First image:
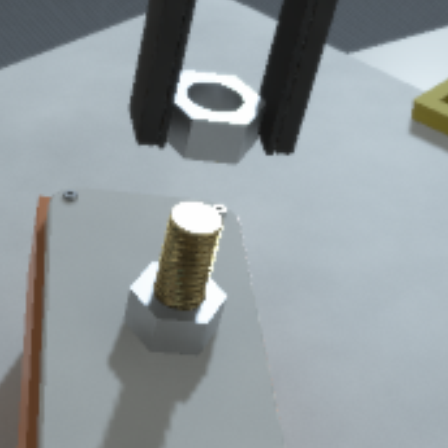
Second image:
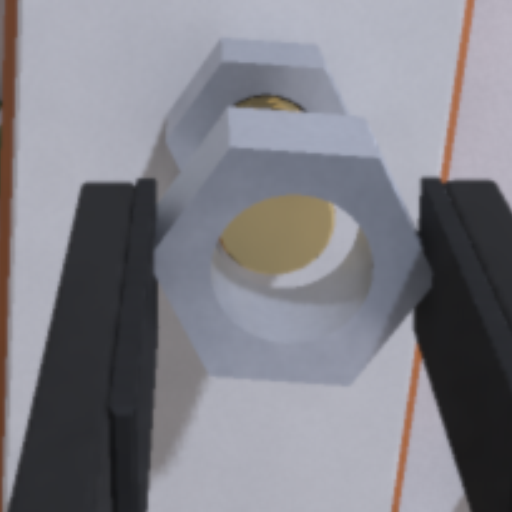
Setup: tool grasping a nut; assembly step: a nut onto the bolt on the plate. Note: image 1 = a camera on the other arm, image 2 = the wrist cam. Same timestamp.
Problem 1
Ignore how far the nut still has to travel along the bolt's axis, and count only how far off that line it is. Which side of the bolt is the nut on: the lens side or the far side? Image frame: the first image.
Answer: the far side

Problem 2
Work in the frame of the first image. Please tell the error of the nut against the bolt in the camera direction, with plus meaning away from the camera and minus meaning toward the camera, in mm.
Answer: +6 mm
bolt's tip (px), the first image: x=197, y=217
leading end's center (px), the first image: x=205, y=137
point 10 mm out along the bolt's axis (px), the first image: x=206, y=179
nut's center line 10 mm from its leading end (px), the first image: x=214, y=97
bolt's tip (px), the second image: x=275, y=221
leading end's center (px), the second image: x=284, y=220
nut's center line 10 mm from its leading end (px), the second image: x=291, y=269
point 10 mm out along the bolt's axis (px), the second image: x=280, y=264
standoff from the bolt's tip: 16 mm
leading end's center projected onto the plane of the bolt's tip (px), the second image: x=274, y=155
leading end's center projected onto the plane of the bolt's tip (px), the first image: x=191, y=198
